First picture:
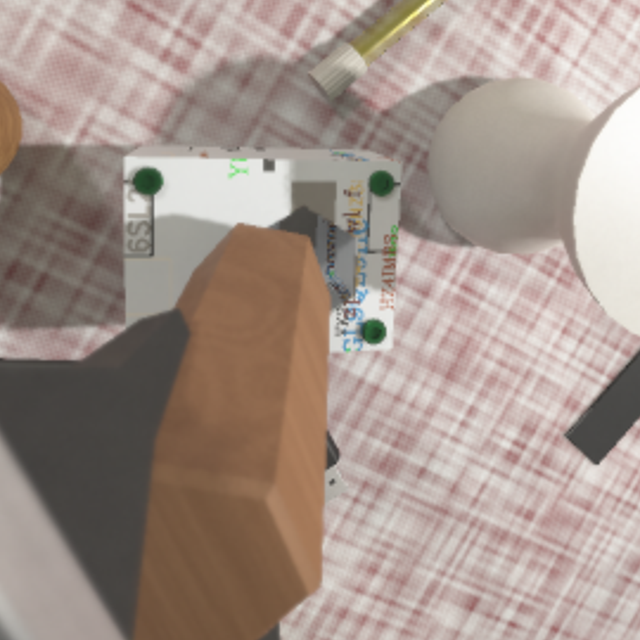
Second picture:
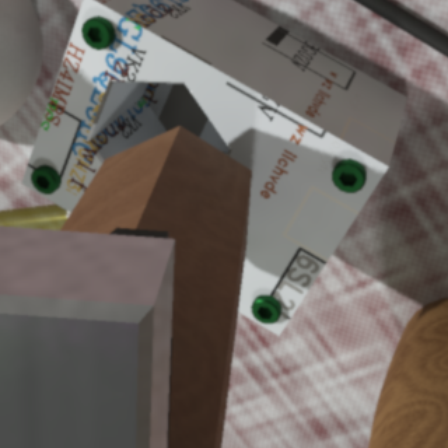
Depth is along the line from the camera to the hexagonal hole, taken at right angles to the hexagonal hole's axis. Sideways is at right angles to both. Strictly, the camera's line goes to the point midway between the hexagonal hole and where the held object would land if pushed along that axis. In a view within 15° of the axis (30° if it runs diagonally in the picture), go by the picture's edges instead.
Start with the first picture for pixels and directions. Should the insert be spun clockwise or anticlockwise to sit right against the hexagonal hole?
clockwise
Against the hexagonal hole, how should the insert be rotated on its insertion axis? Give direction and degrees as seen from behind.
Clockwise 21°
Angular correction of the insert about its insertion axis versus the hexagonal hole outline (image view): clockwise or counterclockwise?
clockwise
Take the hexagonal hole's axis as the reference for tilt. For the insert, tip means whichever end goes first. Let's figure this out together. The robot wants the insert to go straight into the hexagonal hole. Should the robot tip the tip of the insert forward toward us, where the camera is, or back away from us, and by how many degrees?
Back away from us, 5 degrees.
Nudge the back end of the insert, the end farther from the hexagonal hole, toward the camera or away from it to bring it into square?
Toward the camera
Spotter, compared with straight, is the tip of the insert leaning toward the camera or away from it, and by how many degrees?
Toward the camera, 5°
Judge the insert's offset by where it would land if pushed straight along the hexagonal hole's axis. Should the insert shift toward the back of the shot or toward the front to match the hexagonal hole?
Toward the back
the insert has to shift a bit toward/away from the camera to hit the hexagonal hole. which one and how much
away, 4.5 mm
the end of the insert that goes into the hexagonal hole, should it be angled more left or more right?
left
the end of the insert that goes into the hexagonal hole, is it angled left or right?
right
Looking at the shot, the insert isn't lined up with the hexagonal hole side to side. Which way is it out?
Left
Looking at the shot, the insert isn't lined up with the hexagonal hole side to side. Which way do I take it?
Right
